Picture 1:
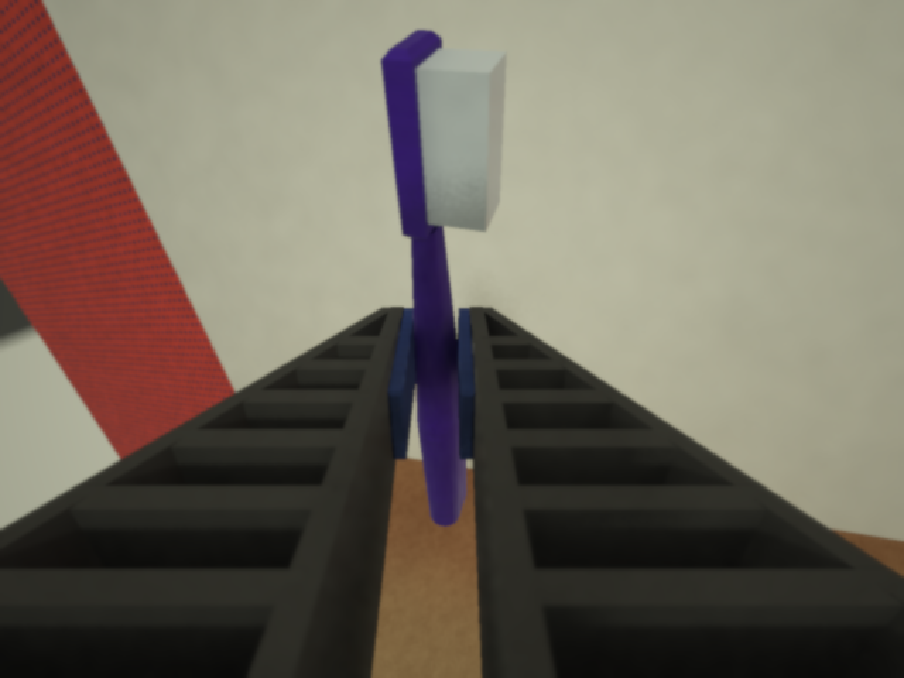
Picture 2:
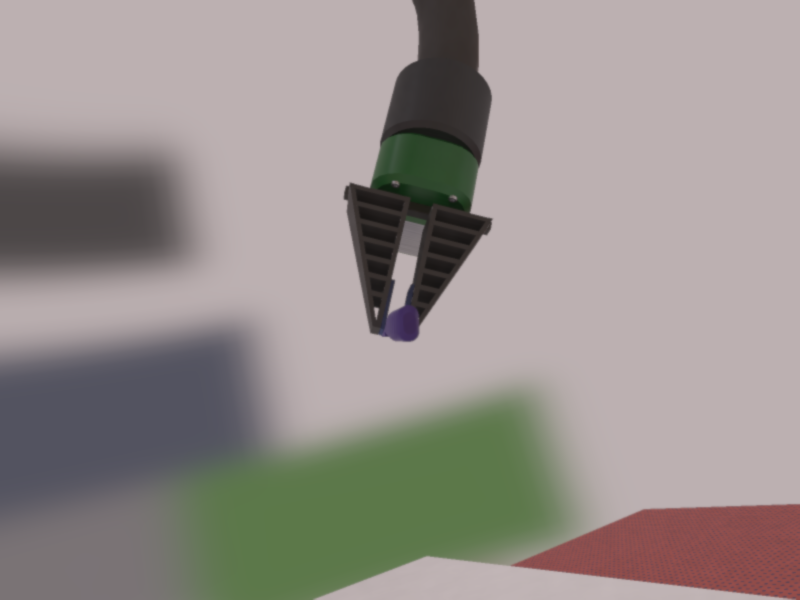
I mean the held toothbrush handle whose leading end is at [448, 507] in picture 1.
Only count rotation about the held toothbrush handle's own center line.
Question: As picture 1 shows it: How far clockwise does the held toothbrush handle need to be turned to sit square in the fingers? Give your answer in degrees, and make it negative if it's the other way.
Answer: -17

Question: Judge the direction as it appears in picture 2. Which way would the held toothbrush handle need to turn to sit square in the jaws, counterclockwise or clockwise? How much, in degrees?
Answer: 17° clockwise
